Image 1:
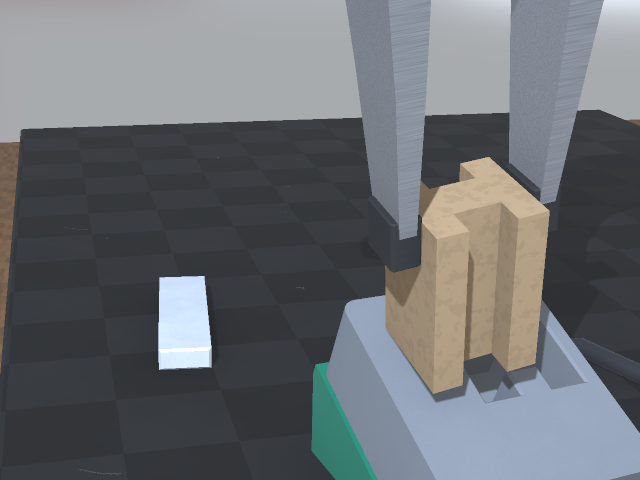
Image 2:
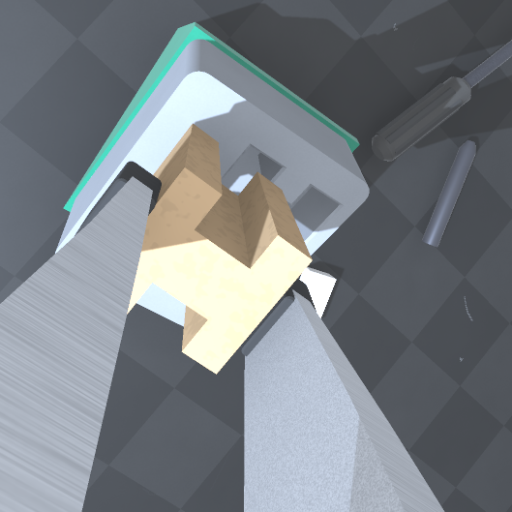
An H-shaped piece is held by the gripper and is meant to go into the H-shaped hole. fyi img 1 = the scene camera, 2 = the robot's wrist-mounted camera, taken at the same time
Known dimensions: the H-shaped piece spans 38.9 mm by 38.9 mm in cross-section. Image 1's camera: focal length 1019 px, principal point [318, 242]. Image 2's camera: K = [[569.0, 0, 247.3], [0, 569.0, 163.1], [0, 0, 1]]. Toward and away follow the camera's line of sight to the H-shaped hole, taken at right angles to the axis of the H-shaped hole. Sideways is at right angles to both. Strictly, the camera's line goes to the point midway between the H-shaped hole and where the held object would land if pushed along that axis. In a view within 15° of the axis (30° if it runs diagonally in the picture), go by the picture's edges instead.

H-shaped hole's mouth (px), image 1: [508, 346]
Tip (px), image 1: [458, 345]
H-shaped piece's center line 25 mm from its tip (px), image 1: [460, 287]
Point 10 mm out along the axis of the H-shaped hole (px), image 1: [516, 328]
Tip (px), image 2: [204, 200]
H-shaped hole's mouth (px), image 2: [260, 217]
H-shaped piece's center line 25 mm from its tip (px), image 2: [203, 224]
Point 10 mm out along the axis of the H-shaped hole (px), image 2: [263, 233]
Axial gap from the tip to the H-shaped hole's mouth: 8.3 mm
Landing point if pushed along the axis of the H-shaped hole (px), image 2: [204, 187]
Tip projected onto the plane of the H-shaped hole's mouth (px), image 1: [452, 361]
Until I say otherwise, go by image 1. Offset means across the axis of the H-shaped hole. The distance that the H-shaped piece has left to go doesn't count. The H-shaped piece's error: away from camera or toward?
Toward the camera.
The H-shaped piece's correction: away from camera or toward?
Away from the camera.
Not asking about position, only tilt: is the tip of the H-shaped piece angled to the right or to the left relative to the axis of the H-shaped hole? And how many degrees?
15° right
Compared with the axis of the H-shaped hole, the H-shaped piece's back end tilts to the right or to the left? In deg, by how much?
15° left
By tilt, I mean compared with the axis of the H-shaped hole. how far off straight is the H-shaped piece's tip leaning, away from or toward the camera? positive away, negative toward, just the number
-2°
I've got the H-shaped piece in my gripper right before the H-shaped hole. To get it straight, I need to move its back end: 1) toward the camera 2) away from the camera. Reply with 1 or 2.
1
